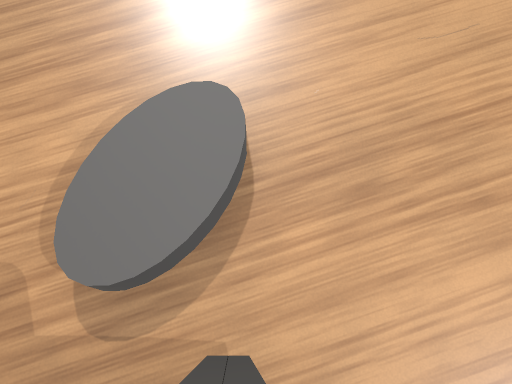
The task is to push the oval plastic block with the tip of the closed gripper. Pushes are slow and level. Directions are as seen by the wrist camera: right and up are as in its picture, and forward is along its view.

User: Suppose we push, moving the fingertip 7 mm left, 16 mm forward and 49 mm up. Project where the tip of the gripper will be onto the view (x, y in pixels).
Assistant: (211, 197)

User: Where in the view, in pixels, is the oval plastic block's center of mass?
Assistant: (158, 183)

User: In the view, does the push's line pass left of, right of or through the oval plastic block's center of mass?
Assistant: Right of it

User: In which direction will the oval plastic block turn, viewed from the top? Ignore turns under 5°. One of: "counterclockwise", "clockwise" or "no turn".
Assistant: counterclockwise

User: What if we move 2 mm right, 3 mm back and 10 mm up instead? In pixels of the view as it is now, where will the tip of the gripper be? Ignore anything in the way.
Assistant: (235, 337)
